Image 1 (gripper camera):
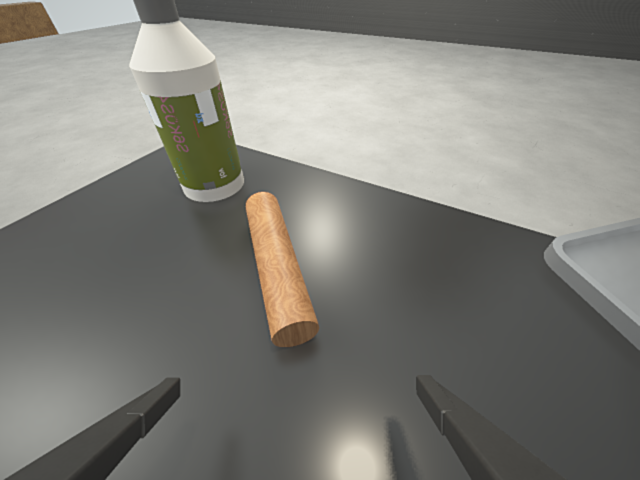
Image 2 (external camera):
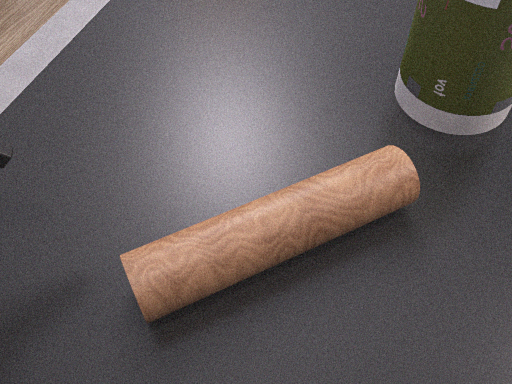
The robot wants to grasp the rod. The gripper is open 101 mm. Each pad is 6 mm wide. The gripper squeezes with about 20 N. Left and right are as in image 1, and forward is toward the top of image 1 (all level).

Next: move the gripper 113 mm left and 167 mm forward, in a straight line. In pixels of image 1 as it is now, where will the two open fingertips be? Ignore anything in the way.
[117, 175] and [235, 173]

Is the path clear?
Yes.

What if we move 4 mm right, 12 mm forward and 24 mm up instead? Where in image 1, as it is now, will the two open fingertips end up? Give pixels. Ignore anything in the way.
[178, 334] and [432, 332]

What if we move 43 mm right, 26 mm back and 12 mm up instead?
[269, 457] and [572, 455]

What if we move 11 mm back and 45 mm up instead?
[109, 377] and [463, 374]

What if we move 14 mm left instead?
[149, 386] and [384, 384]

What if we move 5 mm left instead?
[169, 386] and [403, 384]

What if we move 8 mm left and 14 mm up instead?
[148, 375] and [403, 373]
